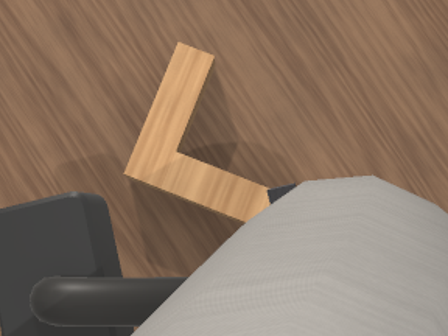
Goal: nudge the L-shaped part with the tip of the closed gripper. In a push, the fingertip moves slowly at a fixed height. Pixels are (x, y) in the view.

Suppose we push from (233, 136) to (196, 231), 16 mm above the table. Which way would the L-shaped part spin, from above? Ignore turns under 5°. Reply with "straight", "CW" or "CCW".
CW
